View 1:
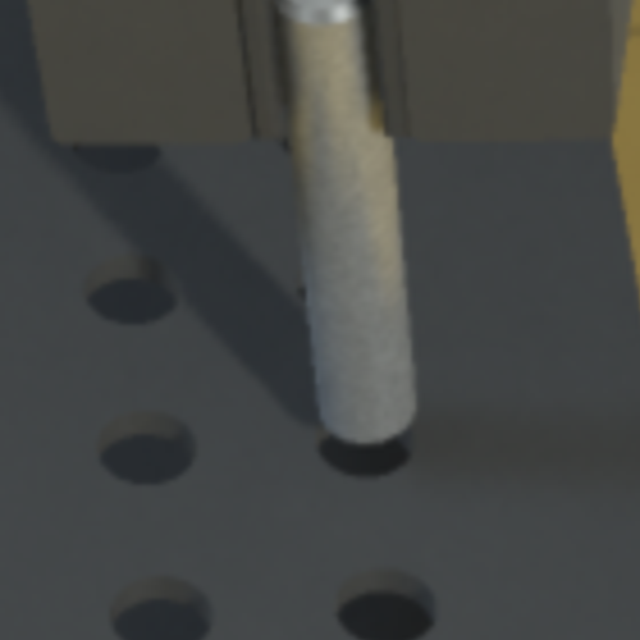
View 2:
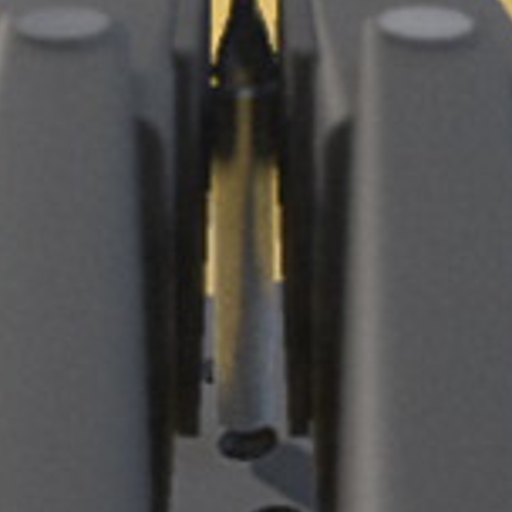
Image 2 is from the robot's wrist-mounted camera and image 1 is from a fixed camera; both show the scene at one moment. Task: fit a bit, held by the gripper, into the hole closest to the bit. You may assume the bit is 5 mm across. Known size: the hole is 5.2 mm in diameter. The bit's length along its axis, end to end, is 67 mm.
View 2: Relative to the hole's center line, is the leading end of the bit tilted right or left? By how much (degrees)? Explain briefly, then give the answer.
Leading end at (243, 418)
30 mm back along its center line: (243, 79)
If it were straight, that would be at (192, 85)
The difference has a component of 51.4 px right
At about 12.86 px/mm, that's 51.4 / 12.86 = 4.0 mm
Its top leans asin(4.0 / 30) = 8° that way, so its leading end points left
Answer: 8° left
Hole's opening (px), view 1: (364, 440)
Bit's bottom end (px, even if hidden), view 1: (368, 413)
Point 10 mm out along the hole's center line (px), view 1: (377, 305)
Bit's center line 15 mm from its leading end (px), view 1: (347, 207)
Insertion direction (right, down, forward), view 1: [-0.02, 0.59, 0.80]
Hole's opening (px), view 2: (248, 441)
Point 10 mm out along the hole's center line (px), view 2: (231, 336)
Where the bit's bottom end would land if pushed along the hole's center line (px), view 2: (247, 441)
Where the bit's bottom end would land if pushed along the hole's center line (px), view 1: (365, 441)
